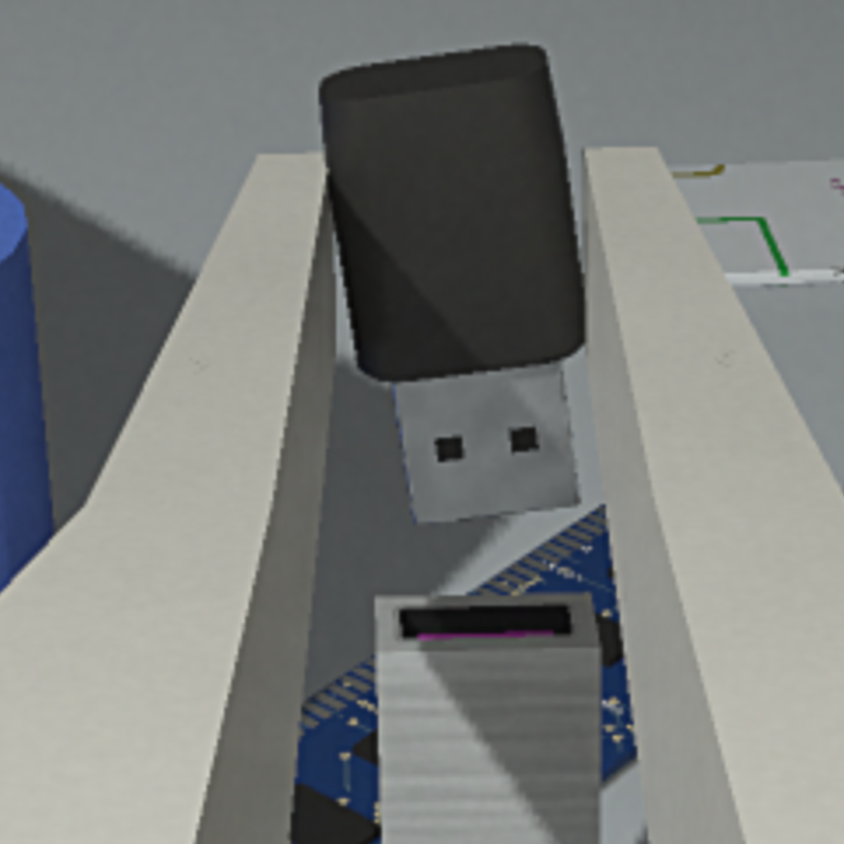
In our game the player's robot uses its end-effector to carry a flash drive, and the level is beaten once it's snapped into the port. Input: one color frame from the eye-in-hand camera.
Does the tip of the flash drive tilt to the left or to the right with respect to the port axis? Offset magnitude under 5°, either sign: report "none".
right
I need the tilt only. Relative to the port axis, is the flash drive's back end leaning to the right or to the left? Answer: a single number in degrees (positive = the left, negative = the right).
7.1
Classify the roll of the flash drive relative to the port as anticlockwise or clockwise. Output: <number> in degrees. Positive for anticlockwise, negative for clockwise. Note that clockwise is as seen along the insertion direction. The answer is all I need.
-1.8
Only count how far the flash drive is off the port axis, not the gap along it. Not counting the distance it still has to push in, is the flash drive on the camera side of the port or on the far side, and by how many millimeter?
On the far side, 3.2 mm.
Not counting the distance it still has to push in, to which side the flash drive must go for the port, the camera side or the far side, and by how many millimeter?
To the camera side, 3.2 mm.
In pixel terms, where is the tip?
[496, 504]
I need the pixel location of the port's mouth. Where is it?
[485, 622]
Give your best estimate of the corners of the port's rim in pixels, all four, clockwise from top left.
[399, 608], [568, 604], [573, 635], [400, 640]
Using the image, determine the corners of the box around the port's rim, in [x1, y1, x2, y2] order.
[399, 604, 573, 640]
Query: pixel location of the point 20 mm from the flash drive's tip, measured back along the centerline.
[458, 243]
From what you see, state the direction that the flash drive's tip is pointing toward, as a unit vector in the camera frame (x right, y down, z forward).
[0.15, 0.94, 0.30]
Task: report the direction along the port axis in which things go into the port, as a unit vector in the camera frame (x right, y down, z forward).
[0.03, 0.95, 0.32]
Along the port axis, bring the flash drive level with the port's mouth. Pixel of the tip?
[498, 600]
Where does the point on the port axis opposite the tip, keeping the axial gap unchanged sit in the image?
[484, 523]
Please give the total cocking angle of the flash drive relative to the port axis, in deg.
7.1
